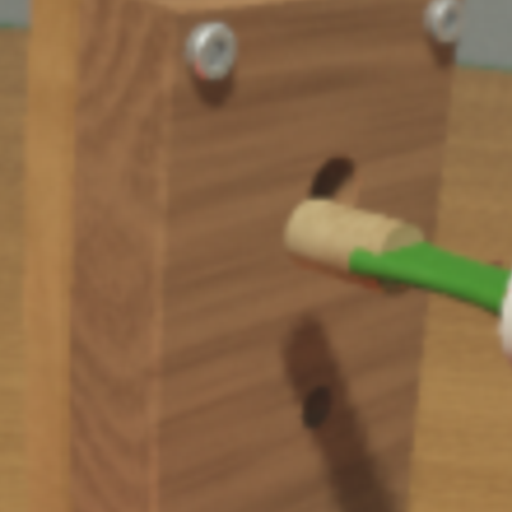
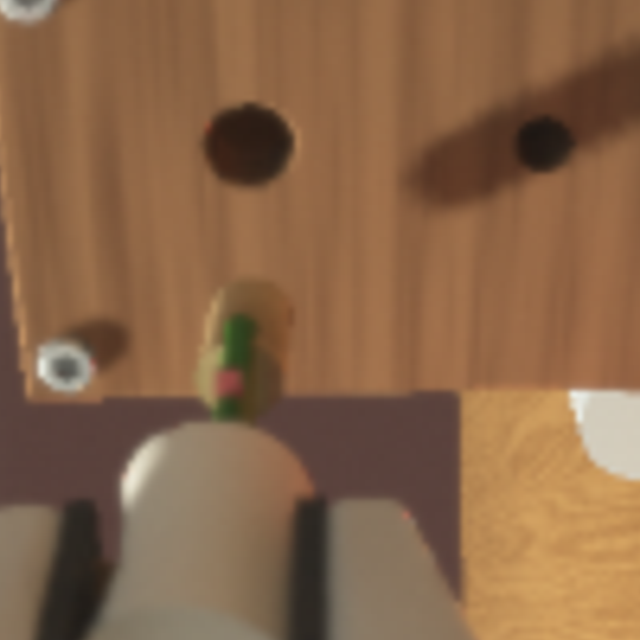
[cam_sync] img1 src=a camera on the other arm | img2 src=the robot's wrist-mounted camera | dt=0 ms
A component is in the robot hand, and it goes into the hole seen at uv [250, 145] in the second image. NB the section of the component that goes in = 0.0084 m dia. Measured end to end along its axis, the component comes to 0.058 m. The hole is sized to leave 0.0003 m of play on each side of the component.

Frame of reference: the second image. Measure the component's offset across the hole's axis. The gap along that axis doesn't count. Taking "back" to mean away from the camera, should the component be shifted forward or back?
forward
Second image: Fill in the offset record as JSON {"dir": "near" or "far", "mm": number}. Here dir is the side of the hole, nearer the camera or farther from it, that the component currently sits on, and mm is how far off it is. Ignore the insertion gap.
{"dir": "far", "mm": 14.7}
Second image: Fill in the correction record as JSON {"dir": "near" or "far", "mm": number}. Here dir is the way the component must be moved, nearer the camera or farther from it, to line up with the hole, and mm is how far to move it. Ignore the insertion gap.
{"dir": "near", "mm": 14.7}
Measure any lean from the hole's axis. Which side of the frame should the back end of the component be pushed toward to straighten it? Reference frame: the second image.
Right
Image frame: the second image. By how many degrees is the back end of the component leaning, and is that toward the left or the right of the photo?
2.9°, toward the left.
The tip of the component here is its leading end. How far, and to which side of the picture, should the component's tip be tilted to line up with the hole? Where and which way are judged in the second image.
2.9° to the left
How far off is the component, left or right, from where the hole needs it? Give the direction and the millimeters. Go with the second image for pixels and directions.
1.6 mm right
